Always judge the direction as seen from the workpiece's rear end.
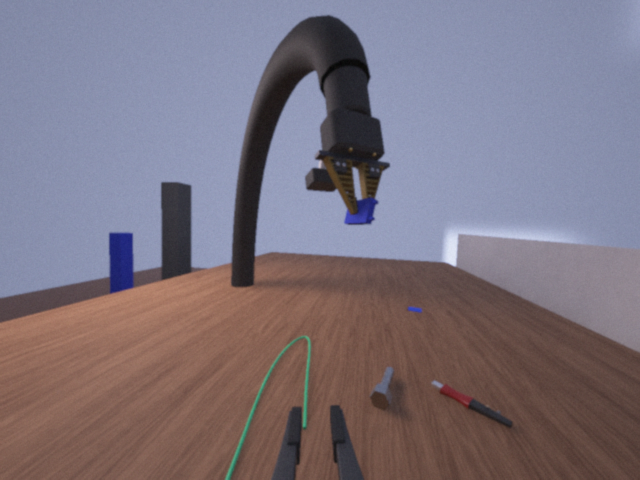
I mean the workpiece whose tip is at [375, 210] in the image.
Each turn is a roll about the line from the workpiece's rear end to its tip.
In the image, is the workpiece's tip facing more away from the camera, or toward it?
Toward
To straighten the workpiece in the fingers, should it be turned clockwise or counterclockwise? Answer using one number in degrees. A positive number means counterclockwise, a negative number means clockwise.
-14
